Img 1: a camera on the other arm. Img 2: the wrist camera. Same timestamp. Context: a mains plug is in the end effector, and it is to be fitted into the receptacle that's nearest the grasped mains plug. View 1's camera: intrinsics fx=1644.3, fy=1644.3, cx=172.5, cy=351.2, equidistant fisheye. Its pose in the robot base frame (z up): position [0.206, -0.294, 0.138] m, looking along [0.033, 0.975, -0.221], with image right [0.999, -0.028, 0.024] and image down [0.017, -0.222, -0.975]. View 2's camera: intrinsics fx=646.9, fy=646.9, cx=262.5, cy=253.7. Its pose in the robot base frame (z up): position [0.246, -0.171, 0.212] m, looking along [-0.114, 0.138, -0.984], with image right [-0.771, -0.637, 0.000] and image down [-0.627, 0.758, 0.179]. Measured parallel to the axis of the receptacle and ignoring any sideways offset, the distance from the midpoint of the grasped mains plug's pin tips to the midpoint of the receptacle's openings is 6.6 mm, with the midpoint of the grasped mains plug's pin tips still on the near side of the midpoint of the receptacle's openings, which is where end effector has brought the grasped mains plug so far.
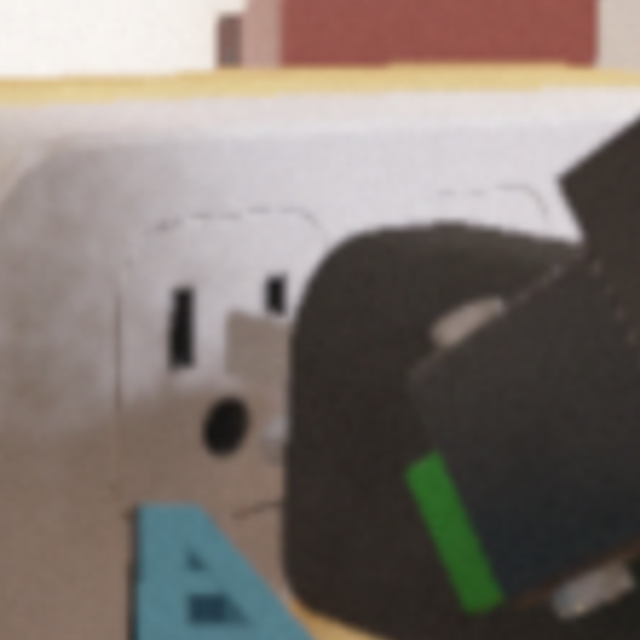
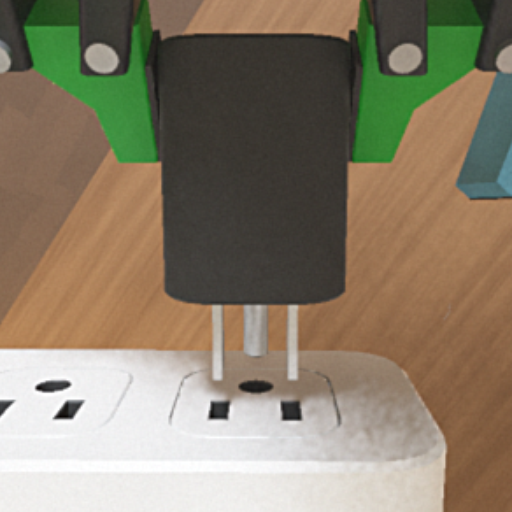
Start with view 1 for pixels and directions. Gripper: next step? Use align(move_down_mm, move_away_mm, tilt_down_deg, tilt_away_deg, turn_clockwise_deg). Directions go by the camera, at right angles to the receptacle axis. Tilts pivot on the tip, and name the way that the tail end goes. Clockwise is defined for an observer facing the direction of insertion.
align(0.1, 0.0, 0, 0, 0)
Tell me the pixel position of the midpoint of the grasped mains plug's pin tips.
(274, 382)
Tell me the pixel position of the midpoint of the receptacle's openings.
(228, 370)
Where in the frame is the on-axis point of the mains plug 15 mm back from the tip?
(388, 415)
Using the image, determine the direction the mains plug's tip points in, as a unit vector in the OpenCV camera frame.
[-0.66, -0.19, 0.73]
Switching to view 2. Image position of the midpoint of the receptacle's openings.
(255, 398)
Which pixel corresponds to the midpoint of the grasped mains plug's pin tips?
(255, 364)
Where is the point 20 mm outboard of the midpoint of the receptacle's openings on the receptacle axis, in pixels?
(255, 293)
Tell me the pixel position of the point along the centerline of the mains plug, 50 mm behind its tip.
(255, 82)
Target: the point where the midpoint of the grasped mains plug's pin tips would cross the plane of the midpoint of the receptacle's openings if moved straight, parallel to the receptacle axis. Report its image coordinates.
(255, 398)
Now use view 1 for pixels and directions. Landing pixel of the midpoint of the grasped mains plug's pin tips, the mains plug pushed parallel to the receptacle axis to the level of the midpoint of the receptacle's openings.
(228, 369)
